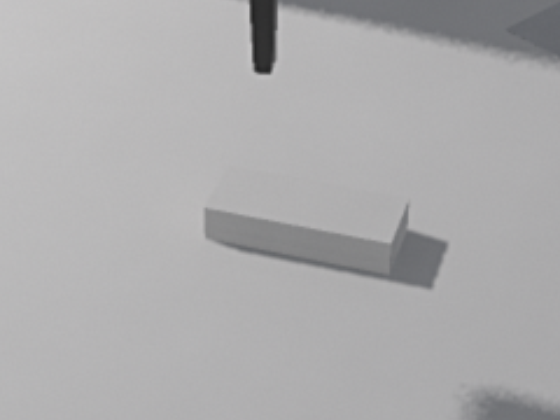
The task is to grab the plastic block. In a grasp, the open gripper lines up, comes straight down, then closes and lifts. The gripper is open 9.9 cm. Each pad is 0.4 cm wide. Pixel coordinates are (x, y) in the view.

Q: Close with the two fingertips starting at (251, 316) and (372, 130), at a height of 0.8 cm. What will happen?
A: It's held firmly, and lifts cleanly.
